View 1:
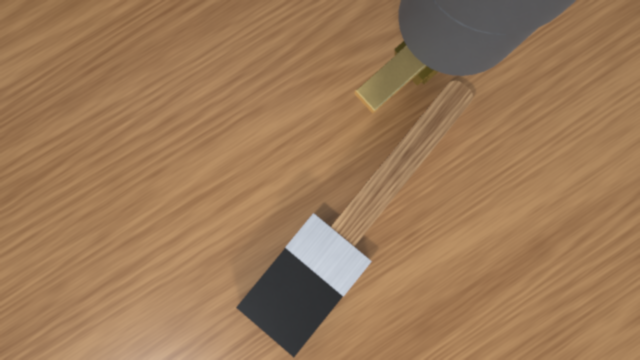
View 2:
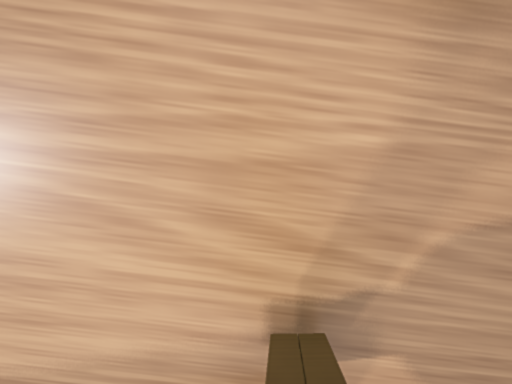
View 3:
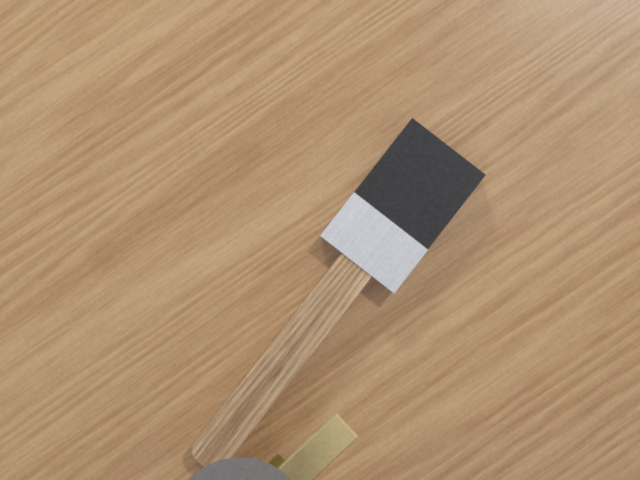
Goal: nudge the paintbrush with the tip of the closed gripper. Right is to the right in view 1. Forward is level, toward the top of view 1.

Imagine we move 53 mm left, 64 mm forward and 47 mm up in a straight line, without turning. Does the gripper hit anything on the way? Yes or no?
No
